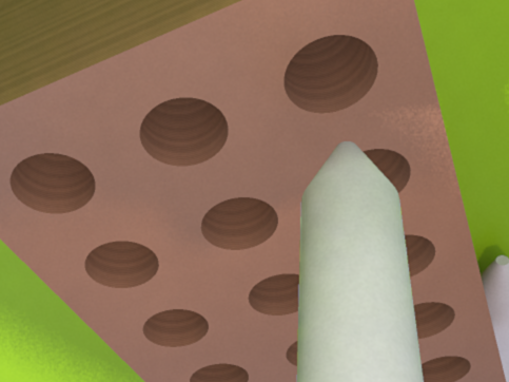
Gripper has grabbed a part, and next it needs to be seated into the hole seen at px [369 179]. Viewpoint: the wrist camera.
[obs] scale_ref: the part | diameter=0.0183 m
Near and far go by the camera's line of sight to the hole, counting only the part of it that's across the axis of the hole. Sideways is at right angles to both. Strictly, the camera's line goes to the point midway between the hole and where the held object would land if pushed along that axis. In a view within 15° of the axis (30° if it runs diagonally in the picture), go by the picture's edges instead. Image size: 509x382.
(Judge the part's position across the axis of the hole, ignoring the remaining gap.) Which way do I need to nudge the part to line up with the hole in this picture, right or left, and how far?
Right, 2 mm
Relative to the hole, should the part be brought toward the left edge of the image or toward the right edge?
It should be brought toward the right edge.
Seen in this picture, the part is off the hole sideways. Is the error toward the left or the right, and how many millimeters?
Toward the left, 2 mm
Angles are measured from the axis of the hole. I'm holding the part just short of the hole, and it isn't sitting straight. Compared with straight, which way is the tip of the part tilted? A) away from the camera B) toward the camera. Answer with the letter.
A
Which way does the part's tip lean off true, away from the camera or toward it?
Away
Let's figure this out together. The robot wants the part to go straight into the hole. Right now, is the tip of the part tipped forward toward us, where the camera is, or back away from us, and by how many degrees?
Back away from us, 6 degrees.
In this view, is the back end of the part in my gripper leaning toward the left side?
Yes
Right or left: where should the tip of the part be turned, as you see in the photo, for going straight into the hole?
left
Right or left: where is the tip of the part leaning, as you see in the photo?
right
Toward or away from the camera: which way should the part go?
Away from the camera
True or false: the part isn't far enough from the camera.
True
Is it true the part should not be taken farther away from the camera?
No
